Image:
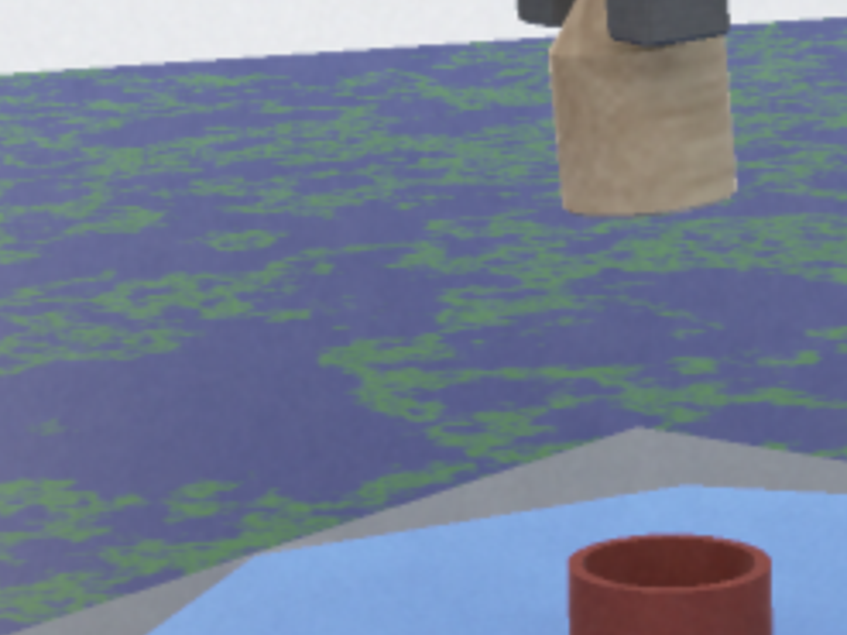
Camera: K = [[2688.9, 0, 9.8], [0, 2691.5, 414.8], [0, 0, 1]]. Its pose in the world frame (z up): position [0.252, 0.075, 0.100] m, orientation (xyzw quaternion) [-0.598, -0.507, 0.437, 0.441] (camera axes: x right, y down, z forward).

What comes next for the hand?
Swing the held pawn's tail end 4° right, pivoting on its leading end. Move the held pawn 1.1 mm right and 2.0 mm to the near side. Then push it straight in.

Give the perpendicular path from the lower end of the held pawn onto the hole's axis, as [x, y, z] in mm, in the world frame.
[2.3, 0.4, 0.0]

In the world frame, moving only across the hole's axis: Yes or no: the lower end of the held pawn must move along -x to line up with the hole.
No

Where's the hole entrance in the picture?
(668, 562)

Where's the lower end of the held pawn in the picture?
(649, 201)

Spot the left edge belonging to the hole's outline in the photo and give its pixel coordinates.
(582, 562)

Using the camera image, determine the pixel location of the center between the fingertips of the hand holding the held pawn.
(618, 27)

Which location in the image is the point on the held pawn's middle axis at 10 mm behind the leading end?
(640, 98)

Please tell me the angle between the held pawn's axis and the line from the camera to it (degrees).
80°

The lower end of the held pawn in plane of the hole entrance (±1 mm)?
No

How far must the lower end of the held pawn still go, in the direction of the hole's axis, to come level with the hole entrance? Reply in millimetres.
35.4 mm

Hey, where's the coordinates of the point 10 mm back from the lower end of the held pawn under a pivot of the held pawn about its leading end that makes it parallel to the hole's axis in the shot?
(647, 97)

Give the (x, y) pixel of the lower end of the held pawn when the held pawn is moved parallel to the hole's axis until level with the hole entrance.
(657, 556)

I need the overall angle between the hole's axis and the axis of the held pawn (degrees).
4°
